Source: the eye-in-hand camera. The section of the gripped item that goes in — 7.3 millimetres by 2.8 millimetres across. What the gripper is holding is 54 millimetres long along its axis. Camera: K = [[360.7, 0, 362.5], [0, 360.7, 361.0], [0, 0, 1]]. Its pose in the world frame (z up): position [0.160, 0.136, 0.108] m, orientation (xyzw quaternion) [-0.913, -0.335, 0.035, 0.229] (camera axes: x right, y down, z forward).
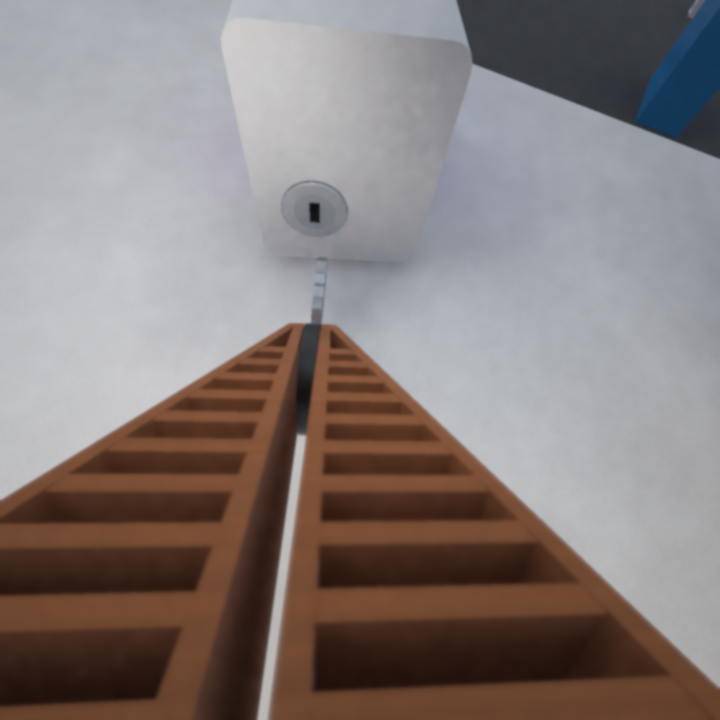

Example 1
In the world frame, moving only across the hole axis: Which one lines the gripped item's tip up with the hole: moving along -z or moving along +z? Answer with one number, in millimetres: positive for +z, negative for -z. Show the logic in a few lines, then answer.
Move right ≈ -3.3 mm, along [0.77, 0.64, -0.06]
Move to the far side ≈ -2.0 mm, along [-0.05, -0.04, -1.00]
z: -3.3 × -0.06 + -2.0 × -1.0 = 2.2 mm
Answer: 2.2

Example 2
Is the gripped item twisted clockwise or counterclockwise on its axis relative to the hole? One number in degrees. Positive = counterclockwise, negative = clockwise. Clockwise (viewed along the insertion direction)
0

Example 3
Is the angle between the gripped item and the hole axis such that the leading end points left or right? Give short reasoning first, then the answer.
Leading end at (322, 259)
50 mm back along its center line: (307, 414)
If it were straight, that would be at (314, 417)
The difference has a component of 7.8 px left
At about 4.17 px/mm, that's 7.8 / 4.17 = 1.9 mm
Its rear end leans asin(1.9 / 50) = 2° that way, so its leading end points right
Answer: Right

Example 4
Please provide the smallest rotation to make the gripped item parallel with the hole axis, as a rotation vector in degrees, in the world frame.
[2, 1, 2]

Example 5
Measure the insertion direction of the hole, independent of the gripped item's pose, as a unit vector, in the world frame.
[-0.64, 0.77, 0.00]

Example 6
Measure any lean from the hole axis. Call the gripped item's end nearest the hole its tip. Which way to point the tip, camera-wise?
Toward the camera.

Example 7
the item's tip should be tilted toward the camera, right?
yes

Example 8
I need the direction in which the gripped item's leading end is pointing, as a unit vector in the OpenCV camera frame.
[0.02, -0.88, 0.48]

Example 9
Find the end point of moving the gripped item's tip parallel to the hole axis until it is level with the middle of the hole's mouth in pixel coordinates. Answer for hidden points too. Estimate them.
(324, 219)
